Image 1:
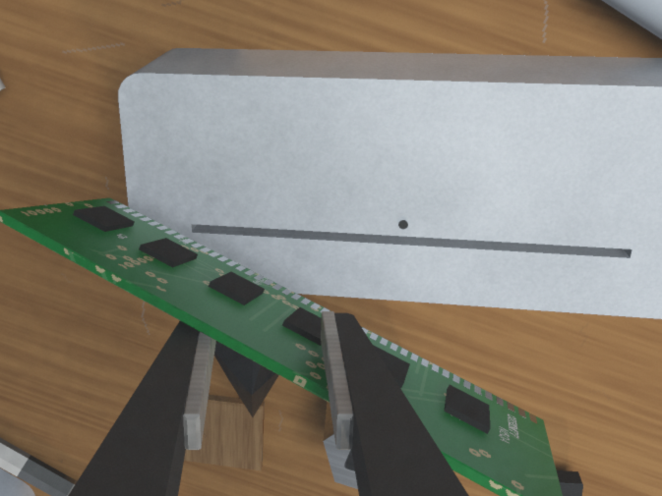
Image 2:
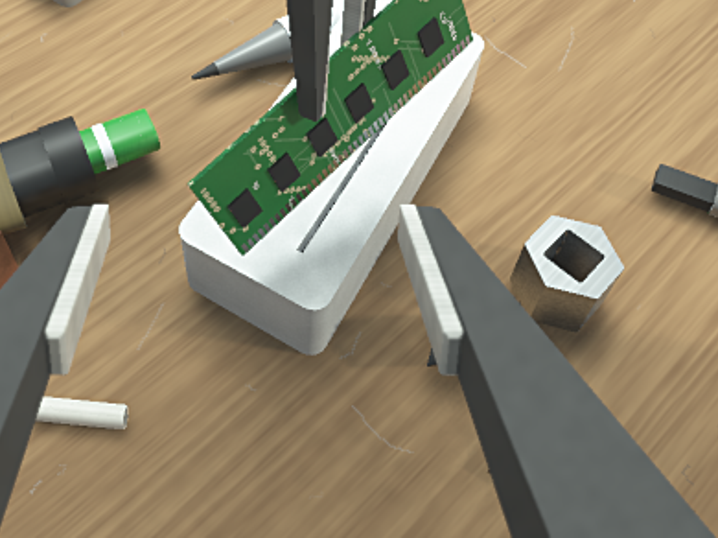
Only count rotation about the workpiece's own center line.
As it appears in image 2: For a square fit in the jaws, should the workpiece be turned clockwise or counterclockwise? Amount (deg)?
counterclockwise, 24°

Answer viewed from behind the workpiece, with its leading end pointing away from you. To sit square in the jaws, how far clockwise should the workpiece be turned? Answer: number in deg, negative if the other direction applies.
-24

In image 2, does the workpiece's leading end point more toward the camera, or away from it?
away

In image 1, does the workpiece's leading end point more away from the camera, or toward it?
away
